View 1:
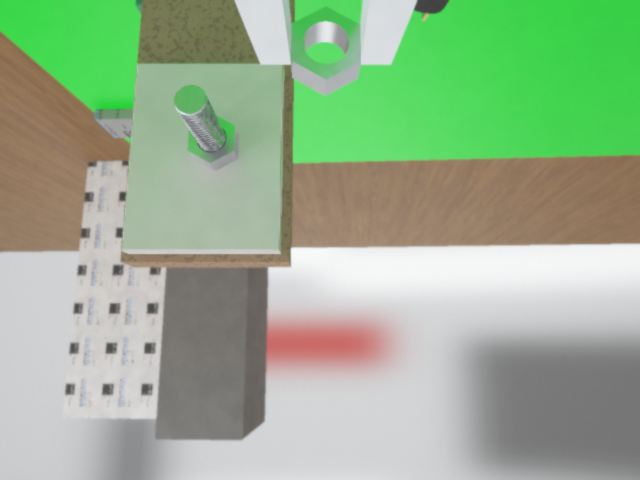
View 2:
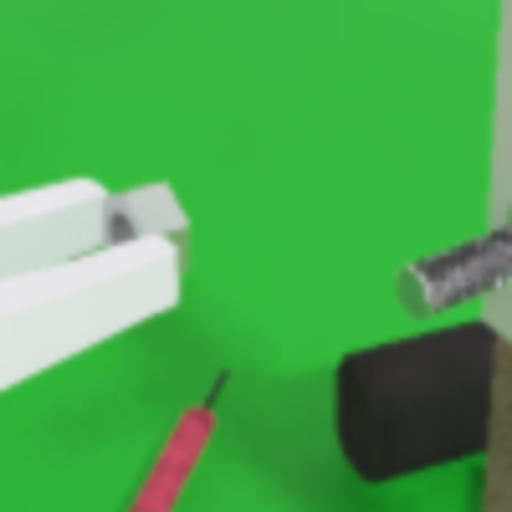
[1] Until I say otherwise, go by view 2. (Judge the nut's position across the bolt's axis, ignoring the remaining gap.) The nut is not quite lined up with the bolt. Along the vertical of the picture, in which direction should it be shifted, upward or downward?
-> Downward
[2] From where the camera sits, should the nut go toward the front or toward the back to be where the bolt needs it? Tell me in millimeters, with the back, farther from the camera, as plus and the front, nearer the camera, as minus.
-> -30 mm
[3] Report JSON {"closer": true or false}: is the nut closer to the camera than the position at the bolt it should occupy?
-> {"closer": false}
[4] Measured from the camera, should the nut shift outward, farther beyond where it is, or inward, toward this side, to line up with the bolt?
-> Inward
